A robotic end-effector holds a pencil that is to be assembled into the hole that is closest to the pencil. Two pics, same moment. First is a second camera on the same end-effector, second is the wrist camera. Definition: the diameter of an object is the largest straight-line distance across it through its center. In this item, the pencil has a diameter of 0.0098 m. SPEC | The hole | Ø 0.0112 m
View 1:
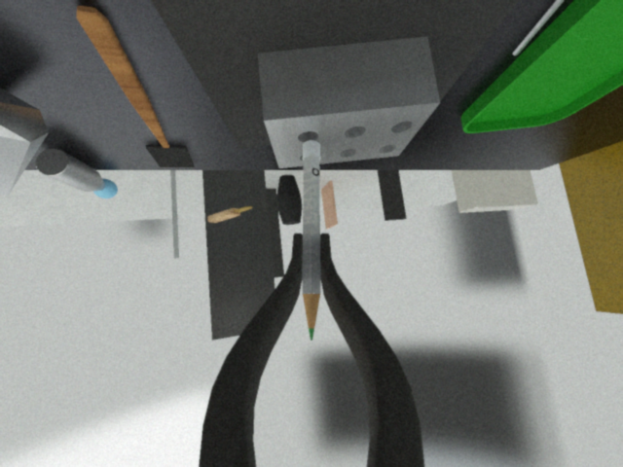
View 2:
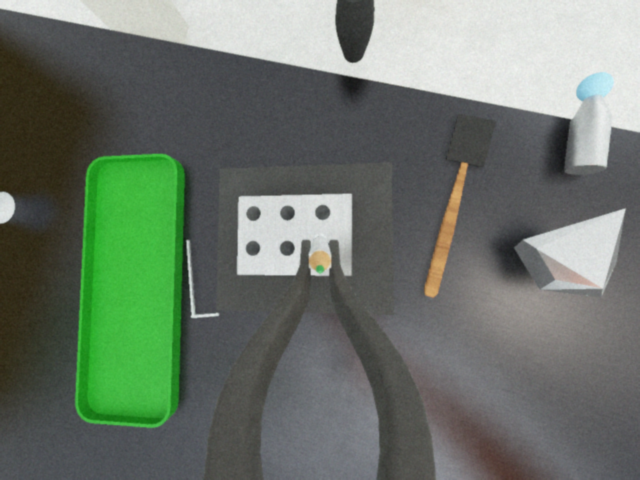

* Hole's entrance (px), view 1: (308, 137)
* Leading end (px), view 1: (311, 144)
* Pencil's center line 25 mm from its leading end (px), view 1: (311, 185)
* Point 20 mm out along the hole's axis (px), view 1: (312, 172)
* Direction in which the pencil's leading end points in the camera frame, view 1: [0.00, -0.96, 0.28]
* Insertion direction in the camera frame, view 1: [-0.11, -0.99, 0.13]
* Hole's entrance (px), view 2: (322, 248)
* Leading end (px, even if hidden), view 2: (319, 240)
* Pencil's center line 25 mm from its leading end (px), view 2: (319, 244)
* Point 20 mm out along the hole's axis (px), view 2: (319, 247)
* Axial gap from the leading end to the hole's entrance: 2 mm
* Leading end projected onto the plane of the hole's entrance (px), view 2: (320, 240)
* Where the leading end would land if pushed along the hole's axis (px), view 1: (311, 141)
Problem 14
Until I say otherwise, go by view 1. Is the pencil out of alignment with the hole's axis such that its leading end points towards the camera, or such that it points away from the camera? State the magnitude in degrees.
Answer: 9° away
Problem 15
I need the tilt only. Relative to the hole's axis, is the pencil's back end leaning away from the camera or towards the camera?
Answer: Towards
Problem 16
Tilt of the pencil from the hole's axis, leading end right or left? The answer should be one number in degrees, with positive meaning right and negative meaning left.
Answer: 6
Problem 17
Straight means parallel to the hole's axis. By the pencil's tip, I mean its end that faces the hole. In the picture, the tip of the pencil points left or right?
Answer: right
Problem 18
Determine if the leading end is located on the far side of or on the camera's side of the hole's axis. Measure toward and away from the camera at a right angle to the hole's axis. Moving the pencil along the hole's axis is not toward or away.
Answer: Far side
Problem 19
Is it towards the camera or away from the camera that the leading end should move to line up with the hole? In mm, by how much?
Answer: 5 mm towards
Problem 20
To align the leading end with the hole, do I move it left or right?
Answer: Left
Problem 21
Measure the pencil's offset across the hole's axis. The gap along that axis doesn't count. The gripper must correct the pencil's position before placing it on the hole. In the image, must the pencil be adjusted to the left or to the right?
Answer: To the left
